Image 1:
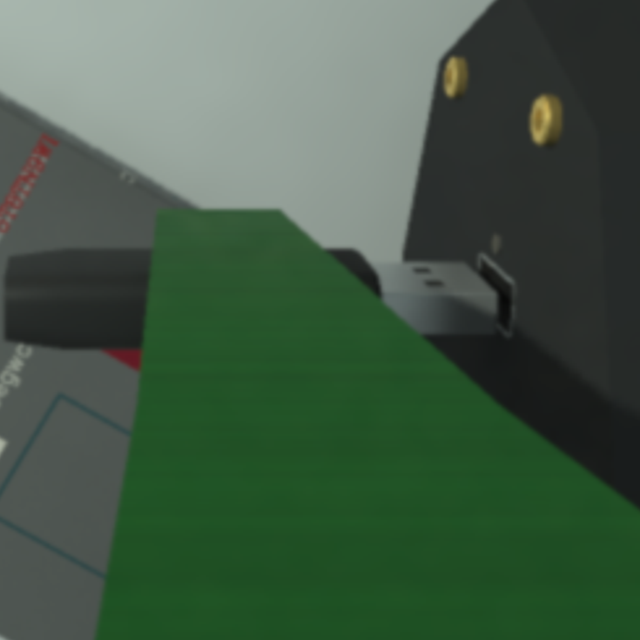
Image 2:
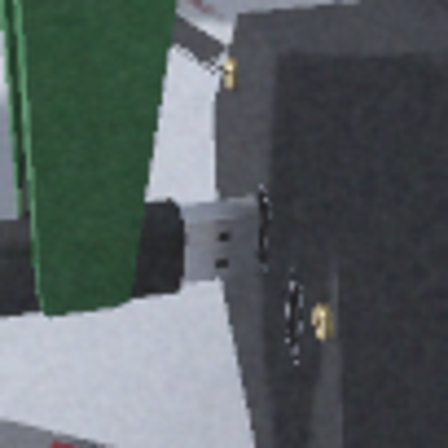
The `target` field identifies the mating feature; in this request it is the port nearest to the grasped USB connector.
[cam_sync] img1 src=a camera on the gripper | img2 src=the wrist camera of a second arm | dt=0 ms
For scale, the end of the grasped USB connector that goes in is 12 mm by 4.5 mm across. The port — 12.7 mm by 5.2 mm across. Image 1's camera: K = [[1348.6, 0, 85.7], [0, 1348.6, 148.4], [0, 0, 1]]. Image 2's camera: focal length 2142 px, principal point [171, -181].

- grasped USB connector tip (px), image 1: [481, 297]
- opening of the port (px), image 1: [494, 293]
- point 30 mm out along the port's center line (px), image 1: [209, 283]
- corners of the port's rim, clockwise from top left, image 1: [480, 254], [514, 286], [510, 335], [476, 300]
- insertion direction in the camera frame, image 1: [1.00, 0.04, -0.01]
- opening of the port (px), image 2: [262, 227]
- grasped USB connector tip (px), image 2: [255, 234]
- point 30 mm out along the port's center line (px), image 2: [64, 251]
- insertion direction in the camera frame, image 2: [0.98, -0.08, 0.20]
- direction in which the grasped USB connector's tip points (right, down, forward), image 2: [0.97, -0.09, 0.23]
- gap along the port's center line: 1.2 mm
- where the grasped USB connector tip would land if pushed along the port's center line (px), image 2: [263, 233]
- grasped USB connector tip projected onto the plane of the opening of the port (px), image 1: [492, 298]

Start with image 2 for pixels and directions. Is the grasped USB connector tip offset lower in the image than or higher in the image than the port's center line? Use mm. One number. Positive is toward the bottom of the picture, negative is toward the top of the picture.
1.0

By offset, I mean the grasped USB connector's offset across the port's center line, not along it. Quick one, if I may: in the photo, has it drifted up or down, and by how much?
Down, 1.0 mm

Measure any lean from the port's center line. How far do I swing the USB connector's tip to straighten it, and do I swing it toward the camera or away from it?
2°, toward the camera

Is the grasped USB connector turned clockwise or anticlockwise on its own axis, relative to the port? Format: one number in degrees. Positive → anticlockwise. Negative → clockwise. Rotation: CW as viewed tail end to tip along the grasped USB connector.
0
